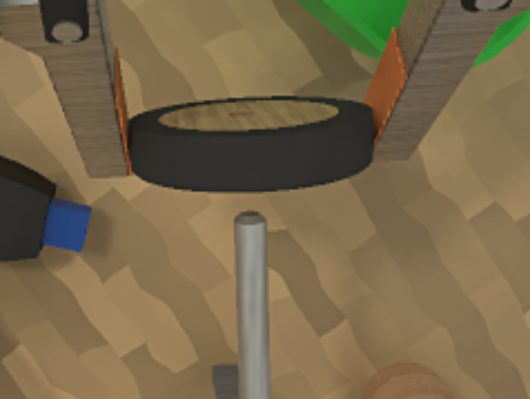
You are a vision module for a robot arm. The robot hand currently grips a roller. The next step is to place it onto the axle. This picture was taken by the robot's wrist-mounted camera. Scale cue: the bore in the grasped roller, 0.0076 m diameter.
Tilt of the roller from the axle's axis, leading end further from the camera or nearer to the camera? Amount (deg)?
0°
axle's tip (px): (249, 213)
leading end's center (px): (248, 163)
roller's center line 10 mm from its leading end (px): (246, 116)
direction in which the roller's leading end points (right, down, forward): [0.08, 0.96, 0.26]
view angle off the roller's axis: 77°
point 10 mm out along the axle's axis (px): (248, 169)
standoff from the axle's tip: 11.4 mm
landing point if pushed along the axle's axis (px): (249, 213)
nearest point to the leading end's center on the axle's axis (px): (248, 163)
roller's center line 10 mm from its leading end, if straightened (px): (246, 116)
